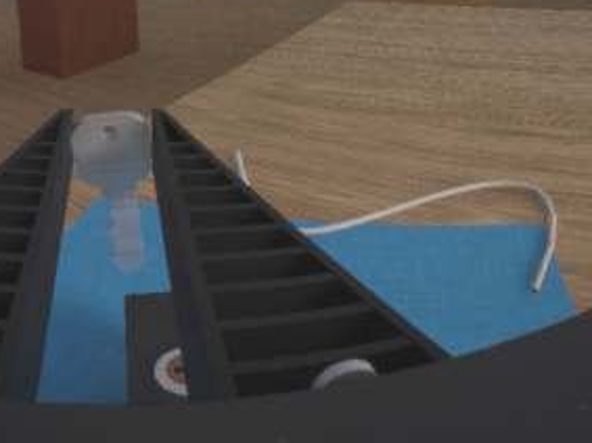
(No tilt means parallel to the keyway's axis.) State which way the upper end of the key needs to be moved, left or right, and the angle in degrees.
Right, 3 degrees
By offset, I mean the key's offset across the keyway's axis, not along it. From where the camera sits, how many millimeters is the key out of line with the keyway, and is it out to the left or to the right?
16.7 mm, to the left
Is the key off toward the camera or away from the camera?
toward the camera
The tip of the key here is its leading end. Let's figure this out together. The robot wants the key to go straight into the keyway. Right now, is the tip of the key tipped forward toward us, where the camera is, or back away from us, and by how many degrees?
Back away from us, 4 degrees.
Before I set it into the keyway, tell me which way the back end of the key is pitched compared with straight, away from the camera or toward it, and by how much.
Toward the camera by 4°
